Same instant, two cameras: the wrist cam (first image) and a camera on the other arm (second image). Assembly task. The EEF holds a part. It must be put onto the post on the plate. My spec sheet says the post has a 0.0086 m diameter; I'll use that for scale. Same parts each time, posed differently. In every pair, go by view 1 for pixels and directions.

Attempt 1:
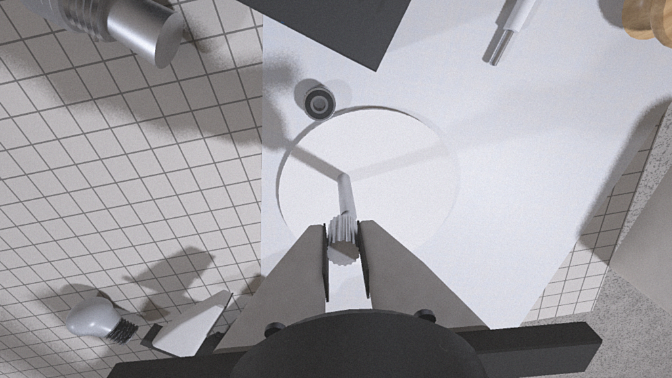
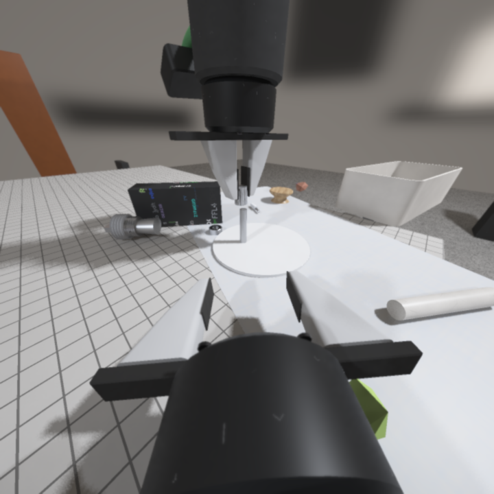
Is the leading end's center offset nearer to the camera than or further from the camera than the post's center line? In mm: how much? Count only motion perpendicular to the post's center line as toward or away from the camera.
0 mm
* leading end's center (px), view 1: (343, 226)

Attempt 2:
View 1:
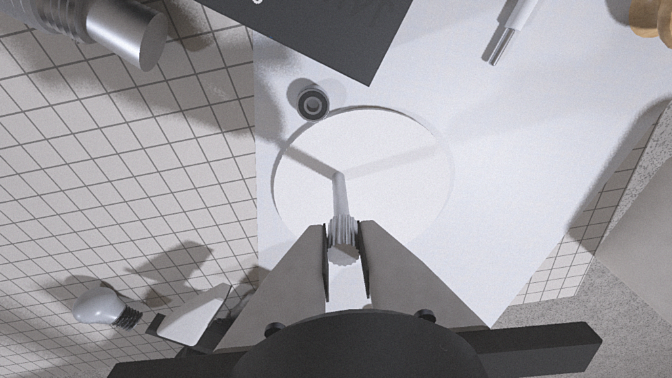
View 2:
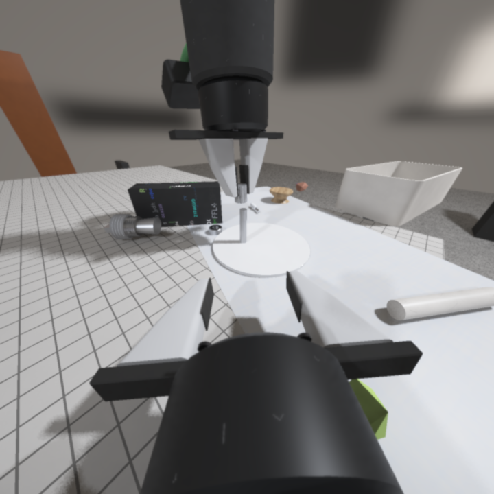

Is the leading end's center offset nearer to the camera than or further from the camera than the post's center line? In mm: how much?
5 mm nearer
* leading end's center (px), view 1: (343, 225)

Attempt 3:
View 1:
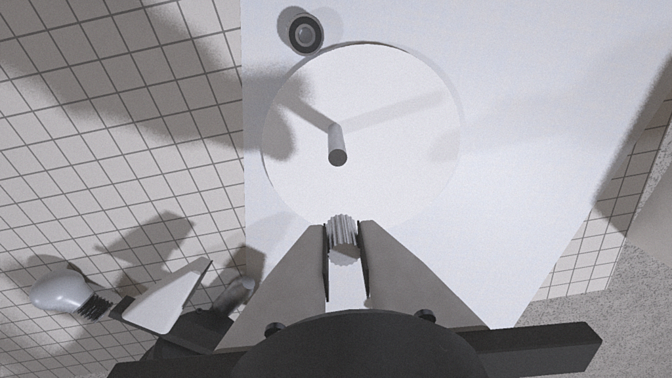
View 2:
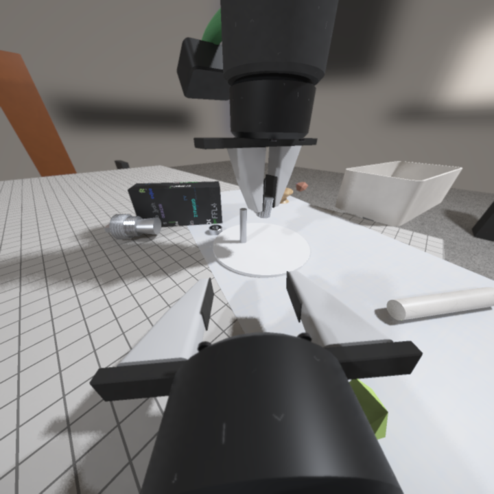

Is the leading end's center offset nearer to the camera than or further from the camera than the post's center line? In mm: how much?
34 mm further
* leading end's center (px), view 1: (340, 225)
